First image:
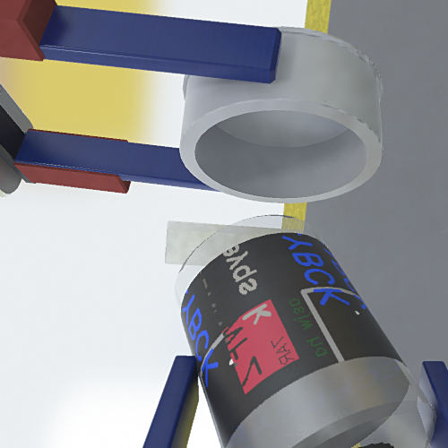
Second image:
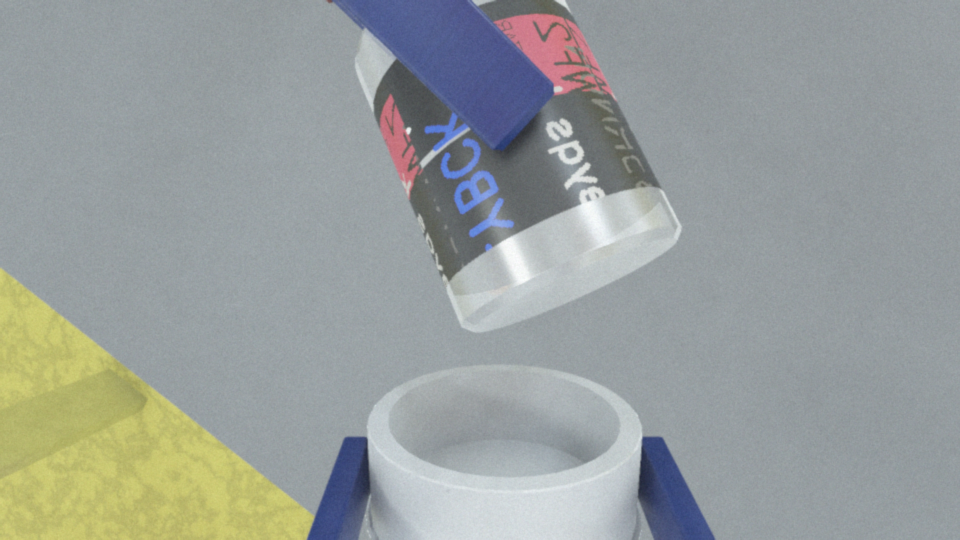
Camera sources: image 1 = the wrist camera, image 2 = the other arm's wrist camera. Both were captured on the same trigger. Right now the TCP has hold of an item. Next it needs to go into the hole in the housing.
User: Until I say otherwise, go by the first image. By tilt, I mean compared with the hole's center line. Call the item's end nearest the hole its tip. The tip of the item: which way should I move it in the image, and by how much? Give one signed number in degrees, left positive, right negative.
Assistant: -22°
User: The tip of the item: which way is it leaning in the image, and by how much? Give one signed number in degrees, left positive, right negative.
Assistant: 22°
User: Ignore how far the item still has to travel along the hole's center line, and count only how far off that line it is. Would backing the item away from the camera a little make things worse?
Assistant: Yes
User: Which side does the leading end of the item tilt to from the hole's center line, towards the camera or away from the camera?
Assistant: away
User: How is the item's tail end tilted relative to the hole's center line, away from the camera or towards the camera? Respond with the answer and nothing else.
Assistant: towards
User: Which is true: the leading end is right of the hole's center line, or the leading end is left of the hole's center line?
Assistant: left
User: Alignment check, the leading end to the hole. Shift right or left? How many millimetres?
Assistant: 9 mm right
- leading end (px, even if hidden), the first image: (250, 272)
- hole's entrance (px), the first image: (281, 160)
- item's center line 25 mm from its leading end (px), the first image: (275, 325)
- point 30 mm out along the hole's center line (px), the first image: (278, 237)
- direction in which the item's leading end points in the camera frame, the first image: [-0.37, -0.61, 0.70]
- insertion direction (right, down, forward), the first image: [0.02, -0.91, 0.41]
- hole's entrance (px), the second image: (503, 413)
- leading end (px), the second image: (572, 288)
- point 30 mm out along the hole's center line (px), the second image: (504, 307)
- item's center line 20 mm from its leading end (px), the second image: (539, 215)
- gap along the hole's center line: 38 mm
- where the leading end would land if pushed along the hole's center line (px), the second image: (567, 431)
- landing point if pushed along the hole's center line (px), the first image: (255, 180)
